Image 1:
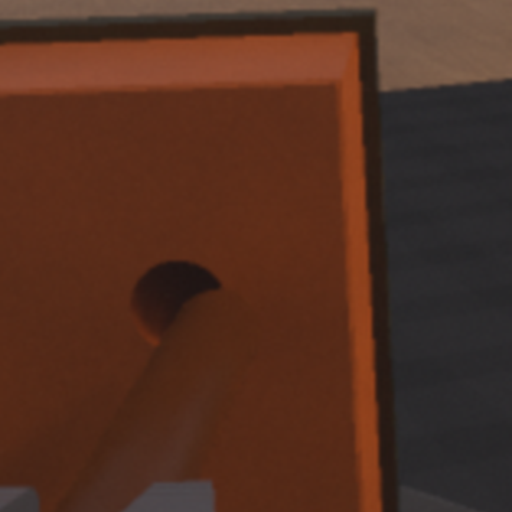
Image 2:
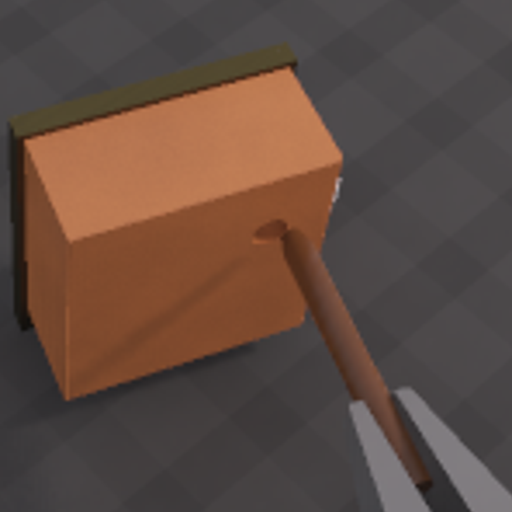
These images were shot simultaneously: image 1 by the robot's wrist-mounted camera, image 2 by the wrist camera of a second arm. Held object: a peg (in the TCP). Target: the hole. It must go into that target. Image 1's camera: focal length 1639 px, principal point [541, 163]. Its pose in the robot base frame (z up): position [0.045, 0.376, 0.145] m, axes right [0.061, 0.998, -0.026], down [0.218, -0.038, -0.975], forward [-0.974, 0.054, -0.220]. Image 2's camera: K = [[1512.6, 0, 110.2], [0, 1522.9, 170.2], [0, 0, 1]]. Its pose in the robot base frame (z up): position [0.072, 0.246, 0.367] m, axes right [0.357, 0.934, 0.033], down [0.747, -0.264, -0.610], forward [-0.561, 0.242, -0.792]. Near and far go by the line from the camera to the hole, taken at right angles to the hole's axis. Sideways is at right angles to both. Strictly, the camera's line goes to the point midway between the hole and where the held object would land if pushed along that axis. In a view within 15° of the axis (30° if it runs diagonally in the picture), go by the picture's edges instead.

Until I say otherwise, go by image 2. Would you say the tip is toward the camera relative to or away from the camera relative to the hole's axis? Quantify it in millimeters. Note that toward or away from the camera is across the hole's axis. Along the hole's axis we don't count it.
1.9 mm away

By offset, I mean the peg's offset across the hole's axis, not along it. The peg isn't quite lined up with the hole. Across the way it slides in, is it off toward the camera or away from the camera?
away

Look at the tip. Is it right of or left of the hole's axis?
right

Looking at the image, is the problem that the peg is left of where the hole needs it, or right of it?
It's right of it.

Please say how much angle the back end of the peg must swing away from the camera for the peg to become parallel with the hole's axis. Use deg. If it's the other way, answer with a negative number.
0.9

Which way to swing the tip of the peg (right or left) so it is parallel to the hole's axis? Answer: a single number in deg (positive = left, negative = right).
2.1

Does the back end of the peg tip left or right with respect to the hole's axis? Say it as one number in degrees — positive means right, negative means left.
-2.1

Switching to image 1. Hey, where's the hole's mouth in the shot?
[179, 306]

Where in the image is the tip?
[226, 315]

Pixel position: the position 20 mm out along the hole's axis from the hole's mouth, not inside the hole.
[136, 390]

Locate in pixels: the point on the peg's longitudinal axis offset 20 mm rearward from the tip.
[179, 403]

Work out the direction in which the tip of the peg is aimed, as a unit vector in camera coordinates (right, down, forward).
[-0.02, -0.22, 0.98]

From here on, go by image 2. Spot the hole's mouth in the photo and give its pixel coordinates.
[269, 232]

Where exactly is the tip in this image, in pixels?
[290, 234]

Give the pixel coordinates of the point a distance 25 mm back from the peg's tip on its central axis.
[338, 330]

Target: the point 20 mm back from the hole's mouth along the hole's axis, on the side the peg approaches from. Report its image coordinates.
[310, 307]

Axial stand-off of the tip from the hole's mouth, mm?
1.9 mm

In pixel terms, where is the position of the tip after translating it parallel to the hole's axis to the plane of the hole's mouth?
[287, 227]

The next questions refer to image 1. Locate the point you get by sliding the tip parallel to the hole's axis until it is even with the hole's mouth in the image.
[229, 308]

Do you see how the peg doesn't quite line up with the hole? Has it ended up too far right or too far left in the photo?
It's ended up too far right.
